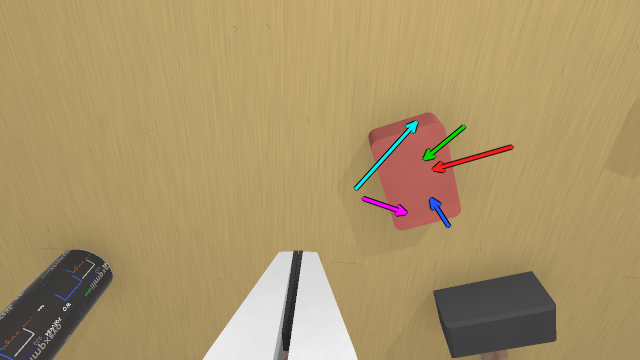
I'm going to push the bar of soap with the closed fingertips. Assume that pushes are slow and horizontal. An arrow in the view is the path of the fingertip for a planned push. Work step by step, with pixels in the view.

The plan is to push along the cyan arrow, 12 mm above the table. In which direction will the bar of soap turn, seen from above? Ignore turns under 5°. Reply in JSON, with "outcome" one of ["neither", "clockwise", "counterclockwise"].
Center of mass: (414, 173)
Path: (356, 188) to (415, 122)
Looking along the push, its line passes 29 mm left of the center of mass.
Pushing on the left turns it clockwise.
Answer: {"outcome": "clockwise"}
